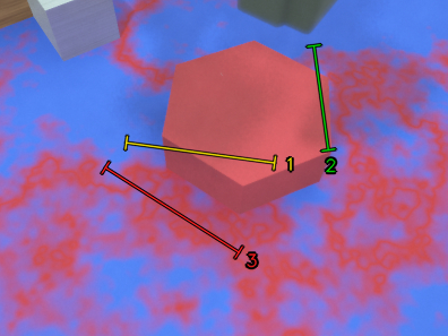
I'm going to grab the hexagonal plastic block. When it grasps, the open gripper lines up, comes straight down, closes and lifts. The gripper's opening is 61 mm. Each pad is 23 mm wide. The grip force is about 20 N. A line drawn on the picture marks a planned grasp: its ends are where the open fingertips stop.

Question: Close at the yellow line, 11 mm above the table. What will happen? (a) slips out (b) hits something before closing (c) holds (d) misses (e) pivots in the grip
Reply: b
